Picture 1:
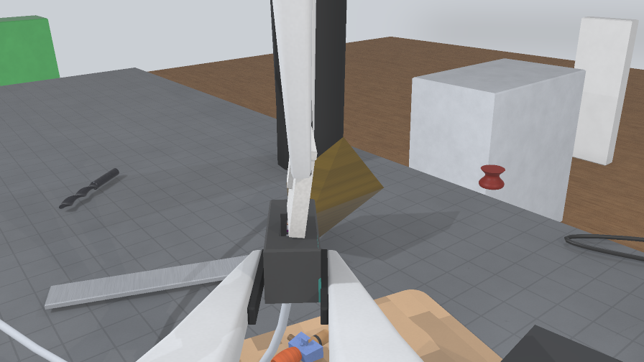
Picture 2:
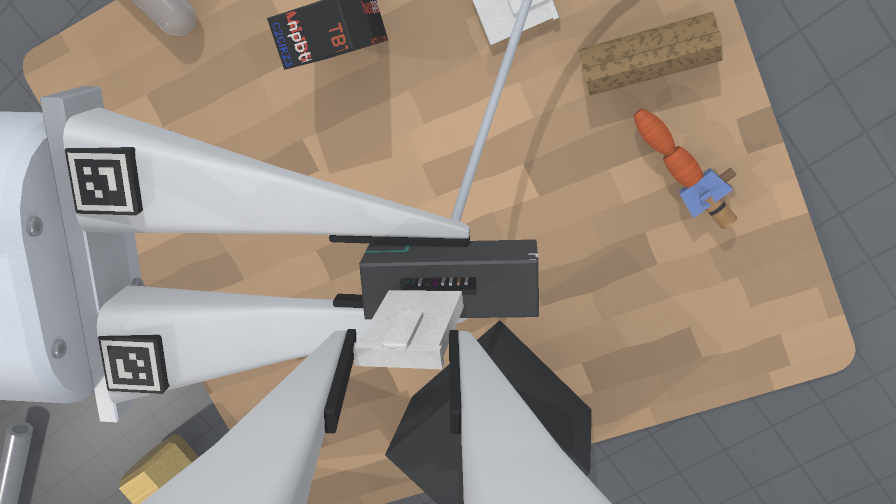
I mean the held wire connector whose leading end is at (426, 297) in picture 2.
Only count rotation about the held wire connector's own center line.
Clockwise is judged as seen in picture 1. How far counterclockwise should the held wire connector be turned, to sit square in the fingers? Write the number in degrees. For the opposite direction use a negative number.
-7
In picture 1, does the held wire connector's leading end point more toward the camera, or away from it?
away
